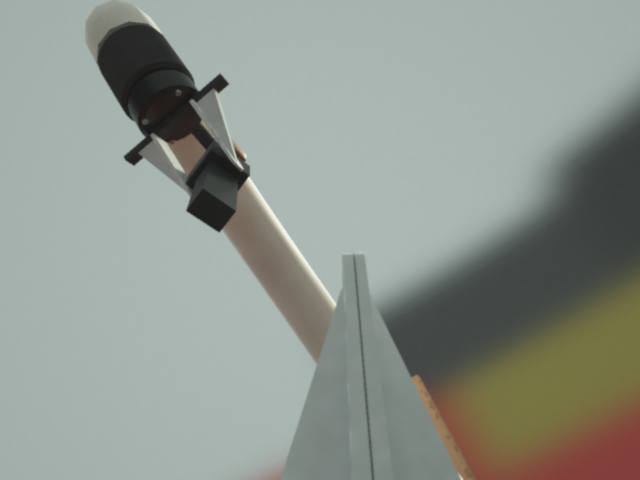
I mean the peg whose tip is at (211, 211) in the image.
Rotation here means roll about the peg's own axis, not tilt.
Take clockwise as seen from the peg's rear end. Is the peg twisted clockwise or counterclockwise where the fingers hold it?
Clockwise

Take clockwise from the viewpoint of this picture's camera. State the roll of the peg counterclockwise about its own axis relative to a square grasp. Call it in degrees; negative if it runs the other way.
13

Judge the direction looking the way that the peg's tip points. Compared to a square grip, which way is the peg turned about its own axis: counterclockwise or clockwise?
Clockwise
